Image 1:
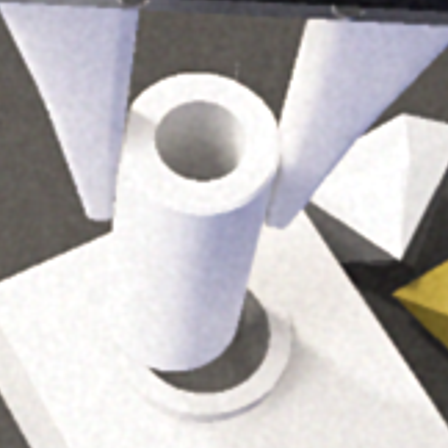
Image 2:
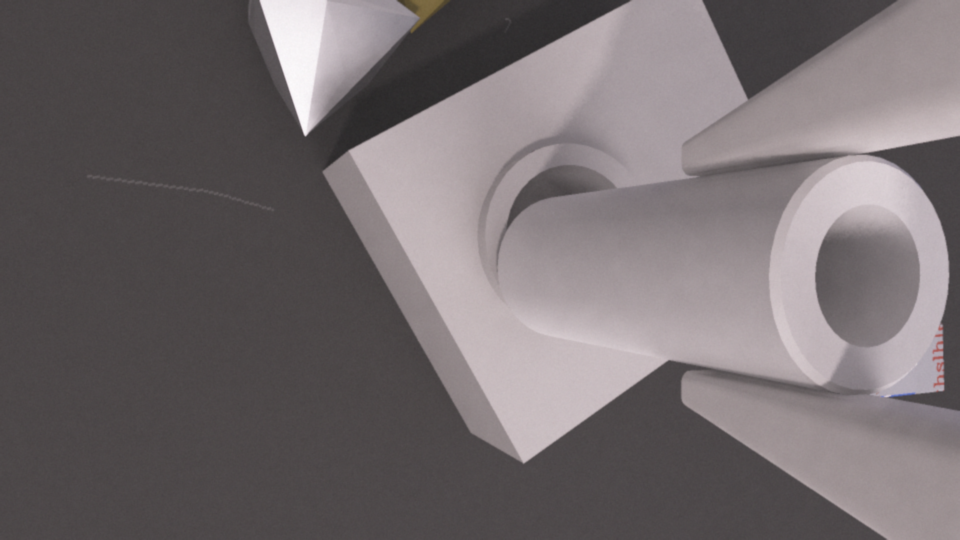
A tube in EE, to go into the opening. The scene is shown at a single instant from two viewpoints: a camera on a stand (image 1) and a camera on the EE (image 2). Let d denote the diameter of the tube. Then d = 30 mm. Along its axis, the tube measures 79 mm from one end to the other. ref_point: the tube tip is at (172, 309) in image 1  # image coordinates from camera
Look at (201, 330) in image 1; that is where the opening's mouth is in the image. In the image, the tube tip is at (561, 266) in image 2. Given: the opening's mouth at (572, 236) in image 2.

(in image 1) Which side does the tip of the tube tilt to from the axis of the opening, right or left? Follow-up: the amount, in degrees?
right, 1°

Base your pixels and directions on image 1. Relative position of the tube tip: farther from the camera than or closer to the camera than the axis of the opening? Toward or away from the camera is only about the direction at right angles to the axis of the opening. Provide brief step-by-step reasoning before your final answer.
Image 1: tip at (172, 309), opening at (201, 330)
Image 2: tip at (561, 266), opening at (572, 236)
Let g be the gap along the axis, d the offset away from image 1's camera, and s the offset to the right in image 1
s ≈ -7.3 mm
In image 1 it looks 3.2 mm out along the axis: 0.45 g + 0.89 d + 0.02 s = 3.2
In image 2 it looks -3.0 mm out along the axis: 0.45 g - 0.86 d + 0.25 s = -3.0
Solving: g = 2.3 mm, d = 2.6 mm
So: farther

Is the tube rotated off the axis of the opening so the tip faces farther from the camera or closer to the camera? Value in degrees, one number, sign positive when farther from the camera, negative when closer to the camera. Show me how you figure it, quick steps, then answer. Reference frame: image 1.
Tip at (172, 309)
50 mm back along its center line: (189, 209)
If it were straight, that would be at (195, 197)
The difference has a component of 12.1 px closer to the camera
At about 4.28 px/mm, that's 12.1 / 4.28 = 2.8 mm
Its tail end leans asin(2.8 / 50) = 3° that way, so its tip points farther from the camera
So: 3

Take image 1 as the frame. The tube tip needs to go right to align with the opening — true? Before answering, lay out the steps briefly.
Tip at (172, 309), opening at (201, 330)
Gap along the axis ≈ 2.4 mm
Pushed straight in, it lands at (171, 314)
Its miss has a component of 32.6 px left
Scale that way ≈ 4.44 px/mm
Offset = 32.6 / 4.44 = 7.3 mm
So: yes
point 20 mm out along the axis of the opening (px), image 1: (211, 290)
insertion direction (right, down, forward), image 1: [-0.04, 0.48, 0.88]
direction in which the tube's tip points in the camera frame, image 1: [-0.01, 0.43, 0.90]
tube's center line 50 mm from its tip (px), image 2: (715, 271)
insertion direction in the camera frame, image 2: [-0.33, 0.00, 0.94]
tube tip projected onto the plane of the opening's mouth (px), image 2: (556, 267)

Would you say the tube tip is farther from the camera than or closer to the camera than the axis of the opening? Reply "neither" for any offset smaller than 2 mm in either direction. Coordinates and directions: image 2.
closer

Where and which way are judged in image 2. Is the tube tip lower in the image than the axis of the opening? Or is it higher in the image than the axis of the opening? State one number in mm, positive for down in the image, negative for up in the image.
6.5

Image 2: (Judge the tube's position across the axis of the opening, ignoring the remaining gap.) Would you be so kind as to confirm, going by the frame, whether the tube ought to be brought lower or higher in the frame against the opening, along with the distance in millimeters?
Higher, 6.5 mm
